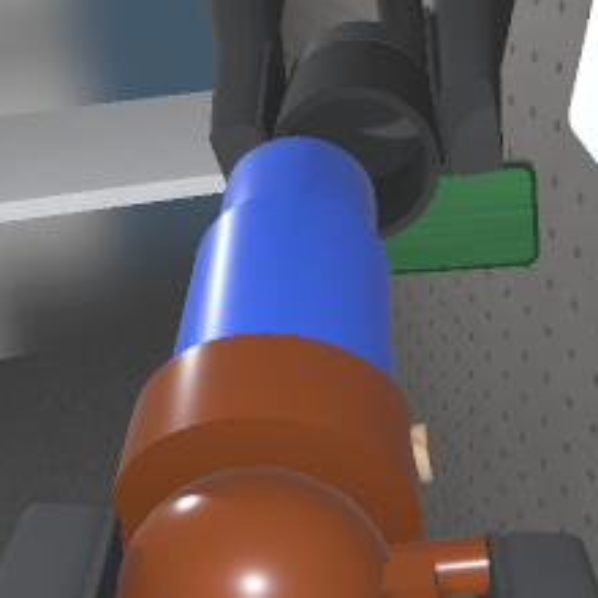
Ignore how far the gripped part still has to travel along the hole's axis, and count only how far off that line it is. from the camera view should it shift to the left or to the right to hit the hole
to the right
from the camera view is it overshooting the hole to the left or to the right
to the left
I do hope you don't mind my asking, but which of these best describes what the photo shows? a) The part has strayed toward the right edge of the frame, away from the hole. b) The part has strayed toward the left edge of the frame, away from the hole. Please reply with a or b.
b
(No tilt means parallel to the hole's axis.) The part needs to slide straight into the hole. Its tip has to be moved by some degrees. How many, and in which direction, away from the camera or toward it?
3.5 degrees, away from the camera.
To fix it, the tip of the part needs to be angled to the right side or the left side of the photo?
It needs to be angled to the right side.
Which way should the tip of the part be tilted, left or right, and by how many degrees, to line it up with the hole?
Right, 2.8 degrees
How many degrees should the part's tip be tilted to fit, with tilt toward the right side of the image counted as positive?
2.8°
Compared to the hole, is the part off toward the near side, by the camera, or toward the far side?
Toward the far side, 3.2 mm.
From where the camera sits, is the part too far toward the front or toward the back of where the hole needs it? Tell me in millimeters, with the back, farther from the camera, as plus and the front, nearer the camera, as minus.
+3.2 mm
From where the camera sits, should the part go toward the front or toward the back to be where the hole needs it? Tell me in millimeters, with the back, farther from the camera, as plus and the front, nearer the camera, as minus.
-3.2 mm
